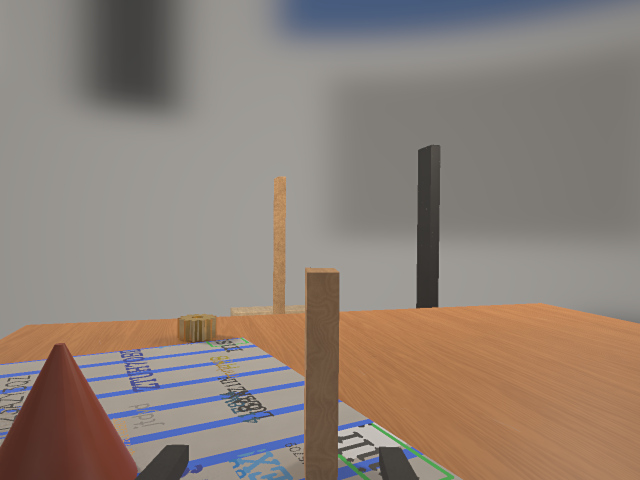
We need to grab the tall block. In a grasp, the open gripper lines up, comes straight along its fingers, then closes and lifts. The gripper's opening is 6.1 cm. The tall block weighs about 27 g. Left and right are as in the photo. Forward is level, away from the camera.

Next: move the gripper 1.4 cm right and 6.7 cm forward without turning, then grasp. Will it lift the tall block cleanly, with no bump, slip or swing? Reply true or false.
false

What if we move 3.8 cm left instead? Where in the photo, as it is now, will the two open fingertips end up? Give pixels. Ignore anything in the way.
[69, 451] and [259, 453]

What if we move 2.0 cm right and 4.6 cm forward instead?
[268, 399] and [411, 400]

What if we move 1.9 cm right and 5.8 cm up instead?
[250, 273] and [442, 275]

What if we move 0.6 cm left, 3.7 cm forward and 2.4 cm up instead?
[201, 347] and [352, 348]
